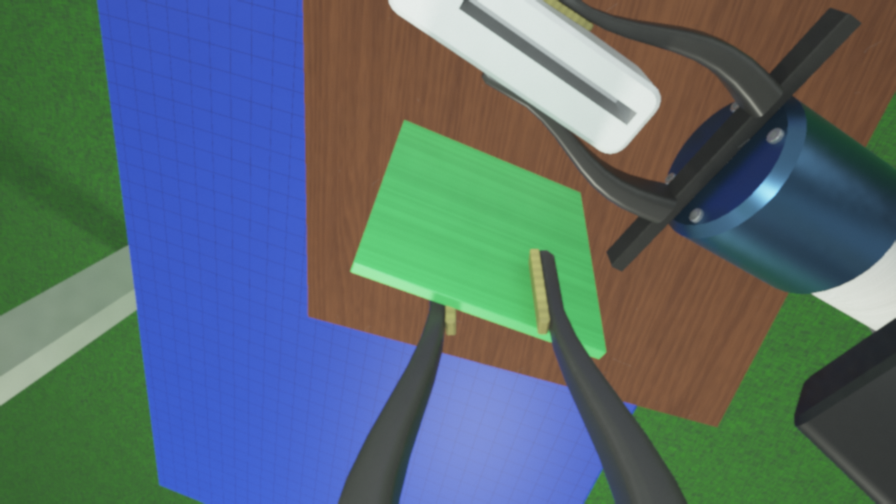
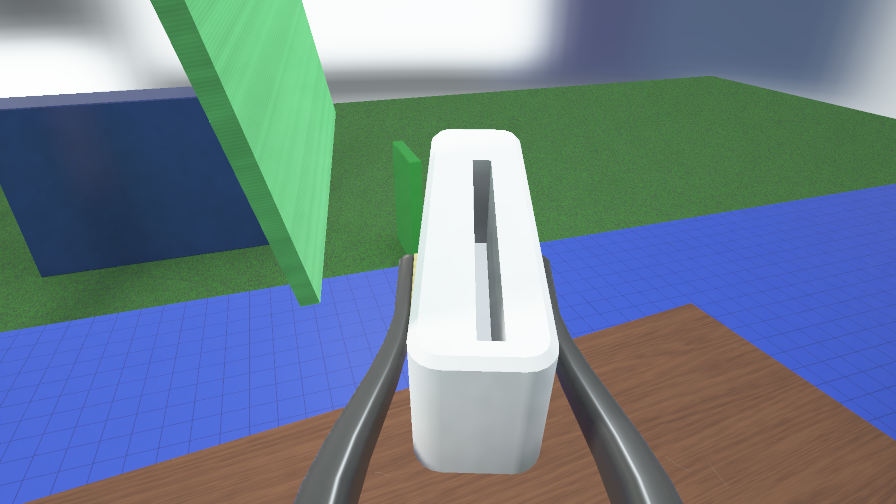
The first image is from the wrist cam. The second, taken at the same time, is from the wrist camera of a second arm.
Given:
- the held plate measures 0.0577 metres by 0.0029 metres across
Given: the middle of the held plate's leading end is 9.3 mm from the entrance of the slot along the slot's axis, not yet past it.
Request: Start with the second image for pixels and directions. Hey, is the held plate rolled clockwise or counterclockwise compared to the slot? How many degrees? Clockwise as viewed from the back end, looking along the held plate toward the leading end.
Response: 8 deg counterclockwise
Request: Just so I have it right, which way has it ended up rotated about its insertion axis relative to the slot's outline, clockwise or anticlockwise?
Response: Anticlockwise
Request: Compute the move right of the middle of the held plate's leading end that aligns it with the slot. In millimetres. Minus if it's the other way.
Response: 30.4
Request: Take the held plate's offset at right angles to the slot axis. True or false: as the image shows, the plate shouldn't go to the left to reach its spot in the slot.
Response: True
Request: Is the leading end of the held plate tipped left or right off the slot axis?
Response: Right
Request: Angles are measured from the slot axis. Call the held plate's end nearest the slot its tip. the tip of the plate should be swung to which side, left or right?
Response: left
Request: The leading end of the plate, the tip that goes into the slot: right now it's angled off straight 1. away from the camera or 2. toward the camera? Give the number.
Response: 1
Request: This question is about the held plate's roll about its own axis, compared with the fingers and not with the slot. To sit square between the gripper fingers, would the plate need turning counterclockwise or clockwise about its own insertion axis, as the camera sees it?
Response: Counterclockwise
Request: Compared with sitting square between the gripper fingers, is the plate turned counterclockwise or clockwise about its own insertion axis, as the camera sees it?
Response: Clockwise
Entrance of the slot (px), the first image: [550, 62]
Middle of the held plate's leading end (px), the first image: [493, 160]
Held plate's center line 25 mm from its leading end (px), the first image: [489, 210]
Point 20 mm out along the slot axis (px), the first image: [553, 78]
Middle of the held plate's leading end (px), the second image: [322, 188]
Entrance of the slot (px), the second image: [485, 229]
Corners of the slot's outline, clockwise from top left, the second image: [472, 159], [491, 160], [506, 341], [476, 340]
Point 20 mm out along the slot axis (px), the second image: [491, 133]
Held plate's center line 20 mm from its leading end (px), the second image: [285, 86]
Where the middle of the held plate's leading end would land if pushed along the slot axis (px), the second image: [329, 230]
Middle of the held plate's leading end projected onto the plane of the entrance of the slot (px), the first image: [494, 150]
